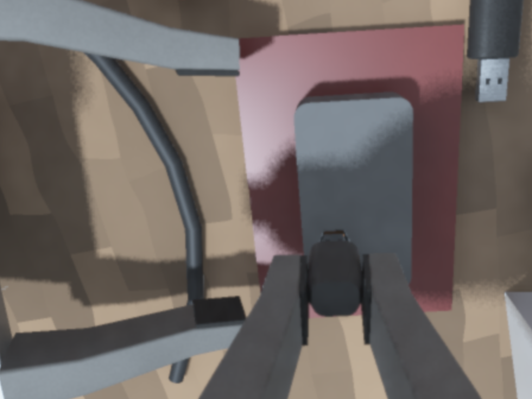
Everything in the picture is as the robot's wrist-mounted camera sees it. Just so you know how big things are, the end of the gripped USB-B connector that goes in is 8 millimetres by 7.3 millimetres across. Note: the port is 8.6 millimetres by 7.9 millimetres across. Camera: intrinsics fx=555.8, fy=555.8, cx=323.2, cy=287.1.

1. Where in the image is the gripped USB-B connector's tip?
(333, 245)

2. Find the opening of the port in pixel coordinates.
(334, 242)

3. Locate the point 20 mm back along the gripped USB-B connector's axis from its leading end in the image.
(334, 269)

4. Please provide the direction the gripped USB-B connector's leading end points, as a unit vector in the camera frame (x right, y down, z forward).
[0.01, -0.40, 0.92]

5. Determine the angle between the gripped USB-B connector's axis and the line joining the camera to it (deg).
19

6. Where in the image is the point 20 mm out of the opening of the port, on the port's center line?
(336, 268)

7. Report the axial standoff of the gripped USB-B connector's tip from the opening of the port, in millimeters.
2

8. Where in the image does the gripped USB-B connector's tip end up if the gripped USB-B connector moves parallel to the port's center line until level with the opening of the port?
(333, 243)
